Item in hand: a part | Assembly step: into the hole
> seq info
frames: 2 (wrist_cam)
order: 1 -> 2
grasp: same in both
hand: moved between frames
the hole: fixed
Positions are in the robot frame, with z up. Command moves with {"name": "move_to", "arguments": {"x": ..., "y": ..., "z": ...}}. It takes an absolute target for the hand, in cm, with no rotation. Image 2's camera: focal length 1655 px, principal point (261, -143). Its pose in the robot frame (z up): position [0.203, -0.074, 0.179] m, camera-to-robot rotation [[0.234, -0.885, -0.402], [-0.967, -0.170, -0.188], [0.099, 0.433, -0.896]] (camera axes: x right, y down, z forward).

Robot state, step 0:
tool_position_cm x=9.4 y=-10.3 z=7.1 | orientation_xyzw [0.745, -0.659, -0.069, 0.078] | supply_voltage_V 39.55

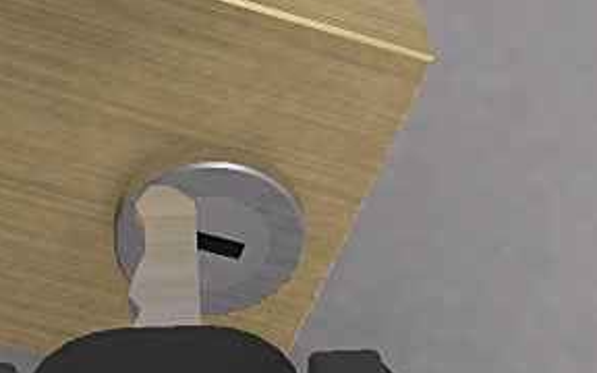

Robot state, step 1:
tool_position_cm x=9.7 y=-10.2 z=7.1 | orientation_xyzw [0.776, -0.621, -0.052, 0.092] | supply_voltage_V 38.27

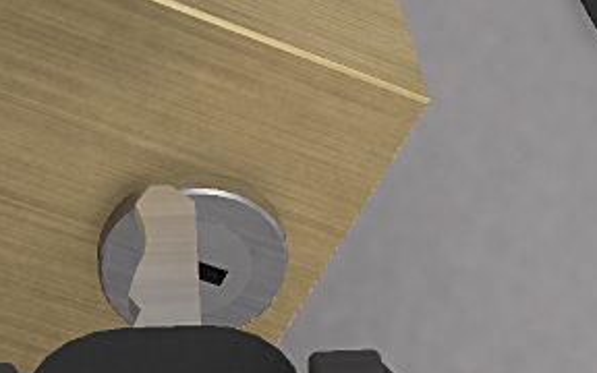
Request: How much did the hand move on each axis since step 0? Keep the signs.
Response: x=0.3 y=0.1 z=0.0
